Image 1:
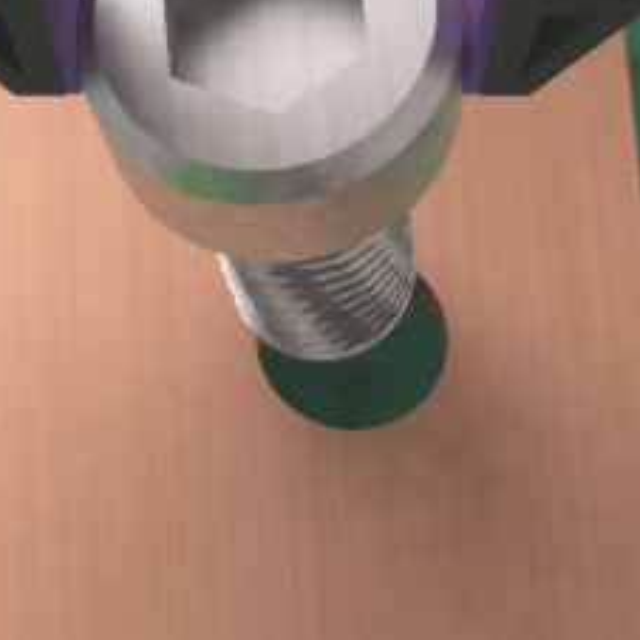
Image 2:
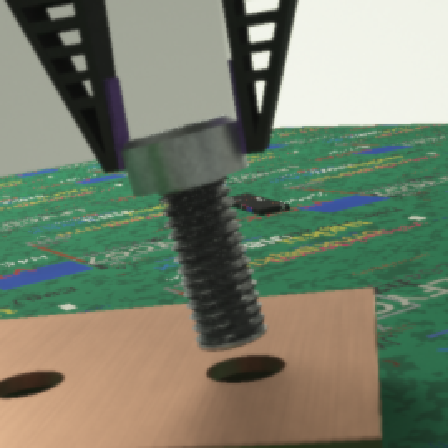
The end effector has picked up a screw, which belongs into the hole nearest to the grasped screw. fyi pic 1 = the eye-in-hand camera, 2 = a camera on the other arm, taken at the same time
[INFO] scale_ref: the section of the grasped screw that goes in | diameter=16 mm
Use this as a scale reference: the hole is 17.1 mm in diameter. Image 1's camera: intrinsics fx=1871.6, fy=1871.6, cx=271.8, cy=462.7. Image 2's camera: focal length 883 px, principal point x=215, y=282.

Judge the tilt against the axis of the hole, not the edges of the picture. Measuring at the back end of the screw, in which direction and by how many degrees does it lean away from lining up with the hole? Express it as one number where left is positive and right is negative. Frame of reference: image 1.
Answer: +7°
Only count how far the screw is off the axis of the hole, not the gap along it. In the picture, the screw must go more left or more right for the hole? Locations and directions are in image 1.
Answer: More right
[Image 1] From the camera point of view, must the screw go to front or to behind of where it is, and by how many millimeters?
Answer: To front, 3 mm
